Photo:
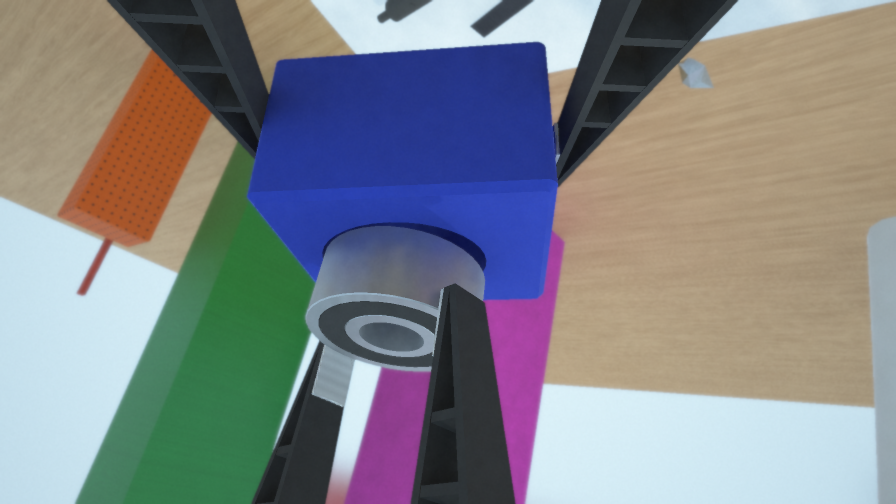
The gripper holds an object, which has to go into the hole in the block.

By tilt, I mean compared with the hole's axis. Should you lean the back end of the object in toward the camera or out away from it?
away

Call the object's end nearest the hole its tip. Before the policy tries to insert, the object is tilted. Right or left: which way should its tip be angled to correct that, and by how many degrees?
Left, 7.3 degrees

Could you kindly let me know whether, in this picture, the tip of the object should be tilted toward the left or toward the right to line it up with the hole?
The tip should be tilted toward the left.

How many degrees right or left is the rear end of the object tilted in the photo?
7.3° left.
